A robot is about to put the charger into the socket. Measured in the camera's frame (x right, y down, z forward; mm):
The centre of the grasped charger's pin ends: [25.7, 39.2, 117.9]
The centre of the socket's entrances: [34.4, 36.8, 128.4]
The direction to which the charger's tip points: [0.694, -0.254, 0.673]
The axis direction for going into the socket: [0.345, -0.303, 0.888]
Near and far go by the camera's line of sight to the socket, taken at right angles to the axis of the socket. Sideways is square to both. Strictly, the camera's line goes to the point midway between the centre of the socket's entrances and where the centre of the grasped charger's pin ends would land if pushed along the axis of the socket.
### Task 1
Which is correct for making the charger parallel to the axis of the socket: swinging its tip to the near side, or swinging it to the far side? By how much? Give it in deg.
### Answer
far side, 4 degrees
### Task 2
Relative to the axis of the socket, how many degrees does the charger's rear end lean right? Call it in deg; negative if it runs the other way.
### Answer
-24
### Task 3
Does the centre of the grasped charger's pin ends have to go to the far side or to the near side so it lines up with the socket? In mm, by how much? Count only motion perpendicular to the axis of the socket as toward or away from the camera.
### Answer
far side, 0.7 mm
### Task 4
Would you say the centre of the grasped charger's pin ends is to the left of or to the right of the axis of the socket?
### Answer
left
